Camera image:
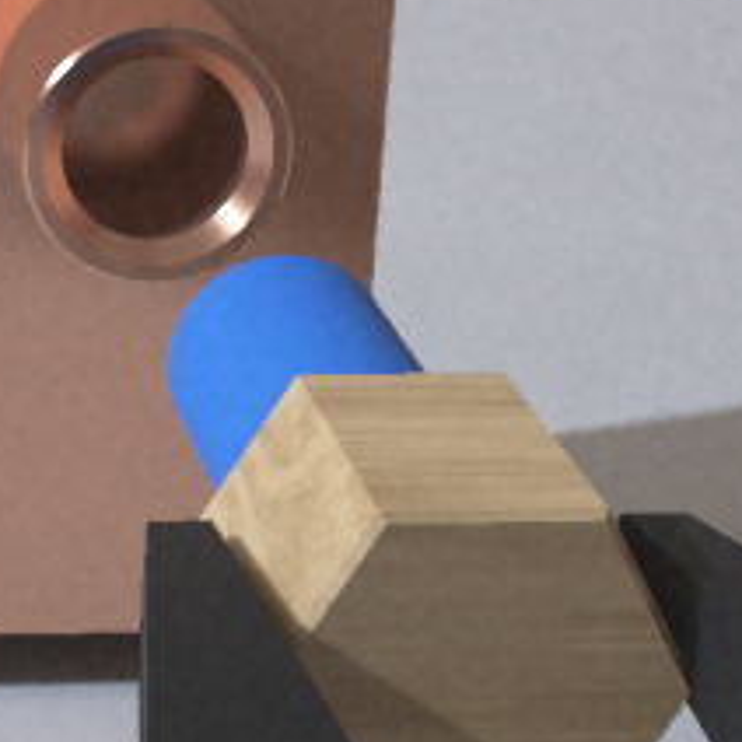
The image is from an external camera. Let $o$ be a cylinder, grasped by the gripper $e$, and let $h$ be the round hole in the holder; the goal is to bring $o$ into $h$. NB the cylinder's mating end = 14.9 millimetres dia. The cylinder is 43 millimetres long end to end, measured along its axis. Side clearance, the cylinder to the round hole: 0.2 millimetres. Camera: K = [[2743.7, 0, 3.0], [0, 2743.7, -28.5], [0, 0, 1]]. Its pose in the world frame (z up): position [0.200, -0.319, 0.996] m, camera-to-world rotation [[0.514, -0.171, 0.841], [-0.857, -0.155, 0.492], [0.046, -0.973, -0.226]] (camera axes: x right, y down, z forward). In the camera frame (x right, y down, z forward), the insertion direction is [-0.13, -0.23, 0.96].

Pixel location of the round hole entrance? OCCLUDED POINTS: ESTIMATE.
(159, 155)
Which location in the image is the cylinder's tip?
(279, 360)
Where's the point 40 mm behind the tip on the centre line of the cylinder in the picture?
(459, 667)
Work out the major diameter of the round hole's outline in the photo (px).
191 px
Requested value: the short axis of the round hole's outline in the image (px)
179 px
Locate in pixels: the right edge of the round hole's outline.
(252, 151)
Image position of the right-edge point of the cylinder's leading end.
(388, 355)
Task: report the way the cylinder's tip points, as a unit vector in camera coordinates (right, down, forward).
[-0.14, -0.26, 0.96]
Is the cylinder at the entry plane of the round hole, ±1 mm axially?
no
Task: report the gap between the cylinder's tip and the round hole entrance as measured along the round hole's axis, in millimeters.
40.3 mm
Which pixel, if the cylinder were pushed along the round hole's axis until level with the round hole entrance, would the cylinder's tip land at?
(163, 175)
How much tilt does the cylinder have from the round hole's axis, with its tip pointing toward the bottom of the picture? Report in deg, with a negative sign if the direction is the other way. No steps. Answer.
-2
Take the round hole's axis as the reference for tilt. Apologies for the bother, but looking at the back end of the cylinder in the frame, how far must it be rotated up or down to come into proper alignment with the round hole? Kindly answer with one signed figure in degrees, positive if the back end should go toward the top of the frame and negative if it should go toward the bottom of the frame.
+2°
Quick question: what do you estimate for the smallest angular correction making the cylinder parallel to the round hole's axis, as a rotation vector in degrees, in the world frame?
[-1, 1, 0]
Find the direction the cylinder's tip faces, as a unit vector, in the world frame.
[0.78, 0.63, 0.03]
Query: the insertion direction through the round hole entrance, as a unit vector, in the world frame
[0.78, 0.62, 0.00]
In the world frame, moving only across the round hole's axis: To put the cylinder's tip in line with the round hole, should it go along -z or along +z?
+z
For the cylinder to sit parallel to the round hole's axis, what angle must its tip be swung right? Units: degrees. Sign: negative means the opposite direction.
0
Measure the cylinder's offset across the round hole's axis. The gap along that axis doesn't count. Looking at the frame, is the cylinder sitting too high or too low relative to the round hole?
Too low
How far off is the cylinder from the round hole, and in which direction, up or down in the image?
1.7 mm down
